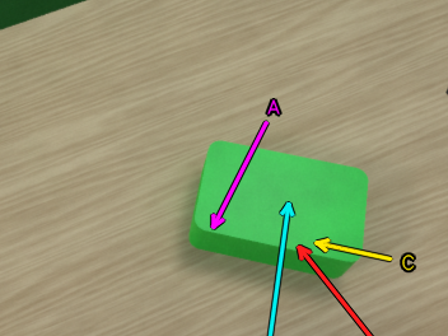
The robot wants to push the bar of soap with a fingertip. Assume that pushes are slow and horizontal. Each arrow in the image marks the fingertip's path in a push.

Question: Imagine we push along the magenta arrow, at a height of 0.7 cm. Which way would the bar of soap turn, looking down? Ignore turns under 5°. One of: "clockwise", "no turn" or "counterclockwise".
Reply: counterclockwise
